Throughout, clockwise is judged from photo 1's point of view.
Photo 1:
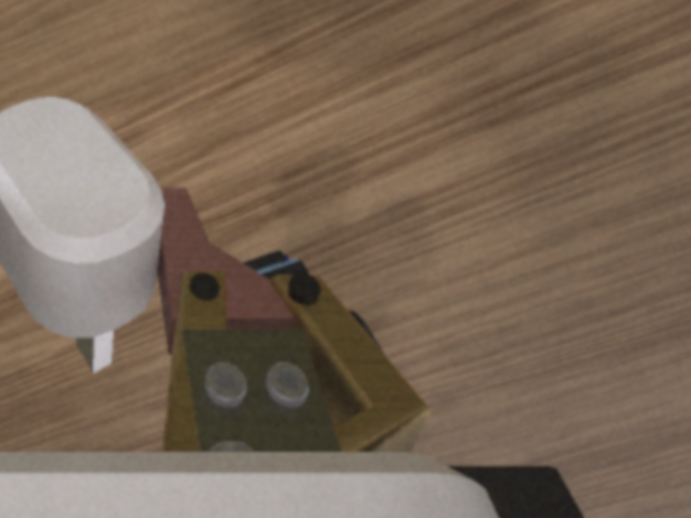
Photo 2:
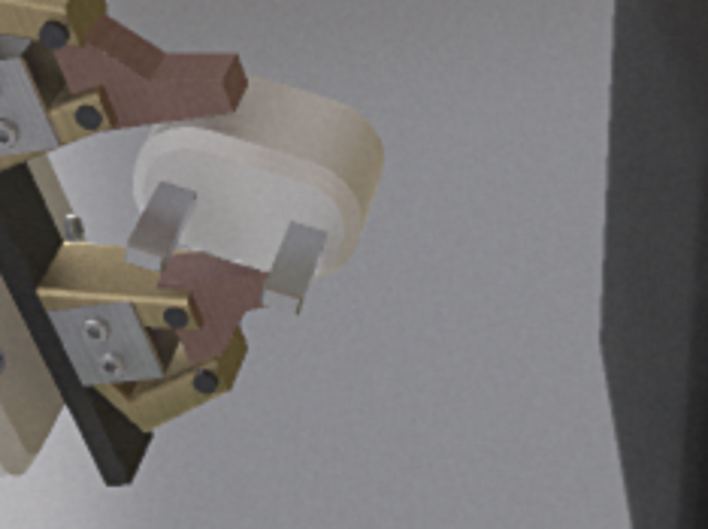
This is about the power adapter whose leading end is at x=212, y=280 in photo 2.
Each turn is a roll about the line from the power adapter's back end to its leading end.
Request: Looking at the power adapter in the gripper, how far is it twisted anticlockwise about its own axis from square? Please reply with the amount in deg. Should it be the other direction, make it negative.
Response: 30
